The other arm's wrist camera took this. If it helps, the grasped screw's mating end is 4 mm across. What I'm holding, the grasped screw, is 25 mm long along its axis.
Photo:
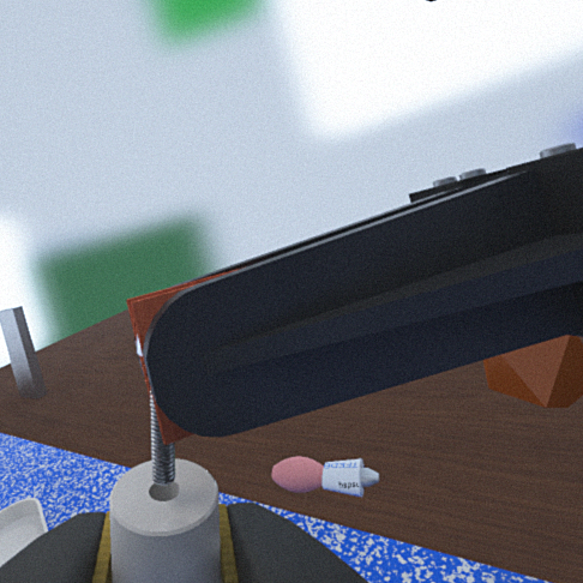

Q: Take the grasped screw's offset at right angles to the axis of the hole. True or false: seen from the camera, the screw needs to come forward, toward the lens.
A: False
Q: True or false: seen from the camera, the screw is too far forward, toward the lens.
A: True
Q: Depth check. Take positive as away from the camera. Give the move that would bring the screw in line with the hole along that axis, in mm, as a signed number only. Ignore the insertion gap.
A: +2.0
